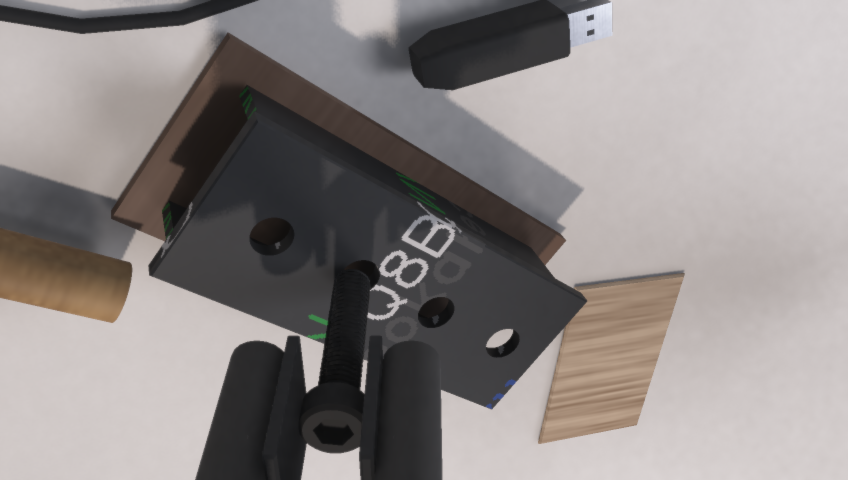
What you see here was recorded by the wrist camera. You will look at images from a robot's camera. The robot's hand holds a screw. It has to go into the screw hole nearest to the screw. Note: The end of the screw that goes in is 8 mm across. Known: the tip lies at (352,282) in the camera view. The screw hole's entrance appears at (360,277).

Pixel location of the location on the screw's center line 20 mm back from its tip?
(344,345)
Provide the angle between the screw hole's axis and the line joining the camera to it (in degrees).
38
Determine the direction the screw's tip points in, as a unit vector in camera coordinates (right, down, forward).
[0.00, -0.56, 0.83]
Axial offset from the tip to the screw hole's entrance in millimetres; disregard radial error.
1.3 mm
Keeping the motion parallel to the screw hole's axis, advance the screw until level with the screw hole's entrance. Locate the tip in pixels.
(350,279)
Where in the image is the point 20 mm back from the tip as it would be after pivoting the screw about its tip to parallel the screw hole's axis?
(378,341)
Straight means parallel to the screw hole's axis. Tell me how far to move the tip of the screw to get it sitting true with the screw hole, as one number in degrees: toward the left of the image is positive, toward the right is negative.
18°
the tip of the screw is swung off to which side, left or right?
right
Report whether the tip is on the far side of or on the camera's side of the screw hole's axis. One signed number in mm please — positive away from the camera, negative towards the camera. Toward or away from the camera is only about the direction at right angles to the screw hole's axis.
-0.6
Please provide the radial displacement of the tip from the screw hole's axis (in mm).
2.0
